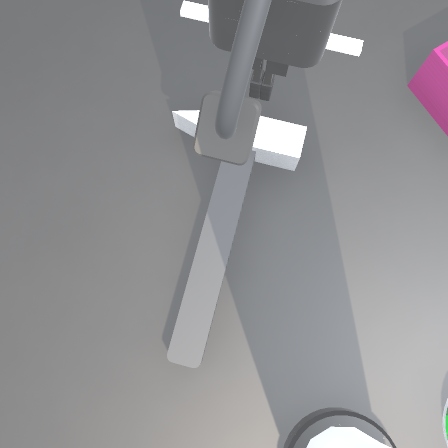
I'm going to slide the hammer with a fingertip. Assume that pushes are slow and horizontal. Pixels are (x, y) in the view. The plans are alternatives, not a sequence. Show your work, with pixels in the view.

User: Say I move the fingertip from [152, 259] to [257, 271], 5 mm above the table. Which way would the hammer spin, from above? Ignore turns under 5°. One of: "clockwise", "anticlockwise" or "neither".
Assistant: Center of mass: [245, 147]
Looking along the push, its line passes 108 mm right of the center of mass.
Pushing on the right turns it counterclockwise.
Answer: anticlockwise

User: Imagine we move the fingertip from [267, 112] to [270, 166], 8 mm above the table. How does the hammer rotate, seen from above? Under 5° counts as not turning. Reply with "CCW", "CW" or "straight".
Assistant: Center of mass: [245, 147]
Looking along the push, its line passes 22 mm left of the center of mass.
Pushing on the left turns it clockwise.
Answer: CW
